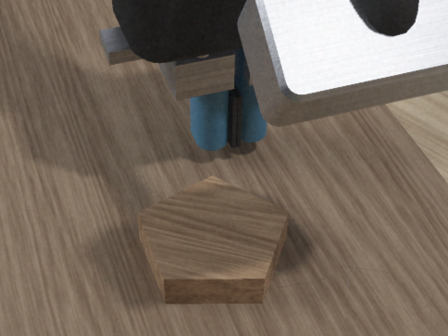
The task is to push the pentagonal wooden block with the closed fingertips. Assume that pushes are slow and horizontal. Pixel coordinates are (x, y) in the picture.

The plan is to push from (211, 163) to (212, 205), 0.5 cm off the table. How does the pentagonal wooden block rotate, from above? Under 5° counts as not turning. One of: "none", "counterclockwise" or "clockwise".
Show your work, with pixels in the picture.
In the picture, it goes mostly down.
The center of mass is at (213, 242).
The push's line passes through the center of mass.
Pushing down, through the center of mass, slides it with almost no turn.
Answer: none
